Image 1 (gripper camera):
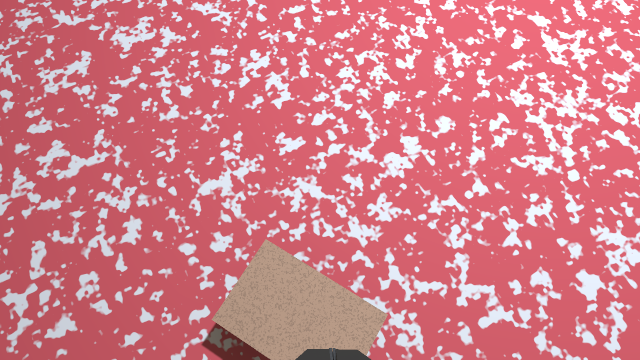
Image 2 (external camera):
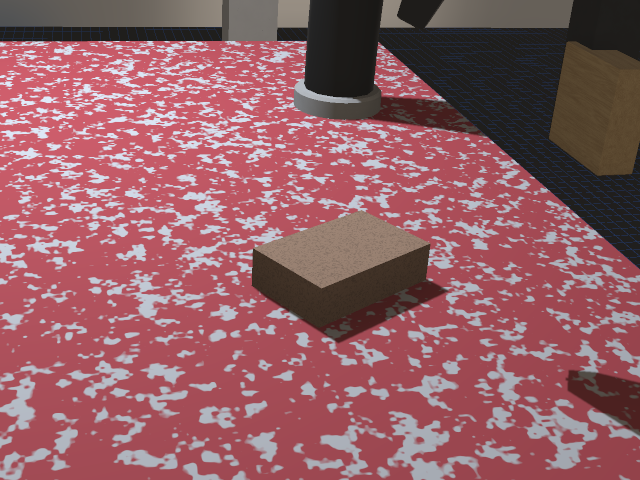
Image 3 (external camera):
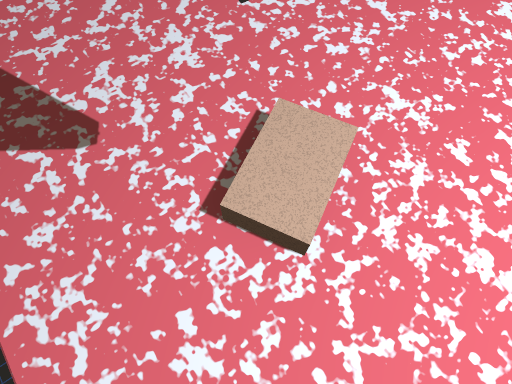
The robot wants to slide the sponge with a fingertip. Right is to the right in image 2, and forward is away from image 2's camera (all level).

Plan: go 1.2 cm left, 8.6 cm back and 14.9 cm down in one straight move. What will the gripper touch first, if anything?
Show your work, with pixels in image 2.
Path of the gripper's tip: (411, 21) to (375, 316)
Height above the table: 17.2 cm to 2.3 cm
Nothing is in the way.
Answer: Nothing
